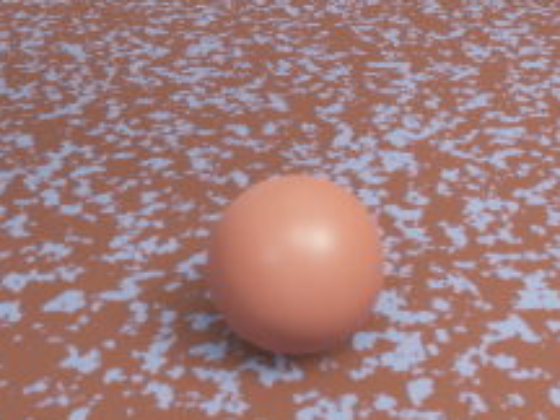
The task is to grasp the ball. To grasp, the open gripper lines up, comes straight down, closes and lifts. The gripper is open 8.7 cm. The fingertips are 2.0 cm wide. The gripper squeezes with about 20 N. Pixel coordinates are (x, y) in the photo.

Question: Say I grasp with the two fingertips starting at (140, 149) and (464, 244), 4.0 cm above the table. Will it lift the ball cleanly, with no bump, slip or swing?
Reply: No
